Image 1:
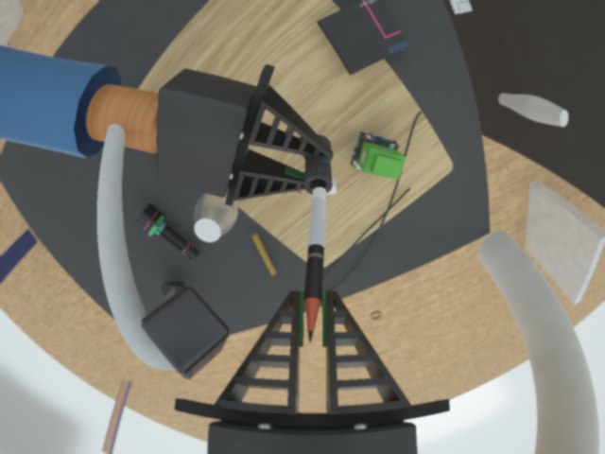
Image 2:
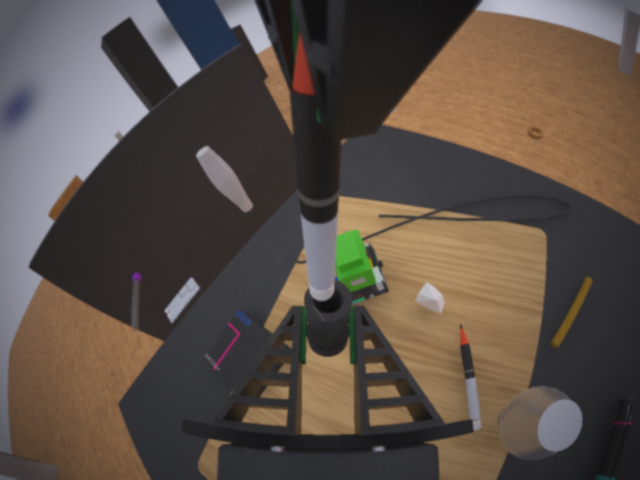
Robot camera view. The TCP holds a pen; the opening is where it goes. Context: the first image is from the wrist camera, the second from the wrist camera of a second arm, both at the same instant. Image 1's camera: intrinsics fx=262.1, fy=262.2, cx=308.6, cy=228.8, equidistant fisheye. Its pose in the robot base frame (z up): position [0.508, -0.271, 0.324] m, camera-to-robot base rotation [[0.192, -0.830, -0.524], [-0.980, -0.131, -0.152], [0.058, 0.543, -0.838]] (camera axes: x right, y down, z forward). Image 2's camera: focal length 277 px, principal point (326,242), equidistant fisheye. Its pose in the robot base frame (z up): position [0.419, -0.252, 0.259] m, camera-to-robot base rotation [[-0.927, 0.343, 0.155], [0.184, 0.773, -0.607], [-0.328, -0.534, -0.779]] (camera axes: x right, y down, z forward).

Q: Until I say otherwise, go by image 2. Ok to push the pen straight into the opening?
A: Not yet. Tilt the pen's rear end 4° away from the viewer, pivoting on its leading end. Shift the pen 2.3 mm to the right. Then slide it straight in.
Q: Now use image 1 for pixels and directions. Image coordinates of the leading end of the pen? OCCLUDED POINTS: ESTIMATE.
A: (319,191)
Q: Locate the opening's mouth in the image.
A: (318,185)
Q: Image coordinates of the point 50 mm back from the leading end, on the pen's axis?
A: (315,257)
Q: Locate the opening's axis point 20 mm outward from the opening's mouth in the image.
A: (318,207)
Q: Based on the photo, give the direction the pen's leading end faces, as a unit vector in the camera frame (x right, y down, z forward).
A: [0.07, -0.77, 0.63]
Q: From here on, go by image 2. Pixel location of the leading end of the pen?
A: (321,290)
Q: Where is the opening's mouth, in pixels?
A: (328,299)
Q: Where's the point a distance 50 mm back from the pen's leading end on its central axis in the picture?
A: (319,192)
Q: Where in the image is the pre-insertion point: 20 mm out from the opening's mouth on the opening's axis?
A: (328,272)
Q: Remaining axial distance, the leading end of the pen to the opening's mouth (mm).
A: 7.6 mm
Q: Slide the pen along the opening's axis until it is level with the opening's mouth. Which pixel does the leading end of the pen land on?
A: (322,299)
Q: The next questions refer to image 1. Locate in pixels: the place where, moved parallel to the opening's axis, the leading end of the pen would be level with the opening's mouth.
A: (319,183)
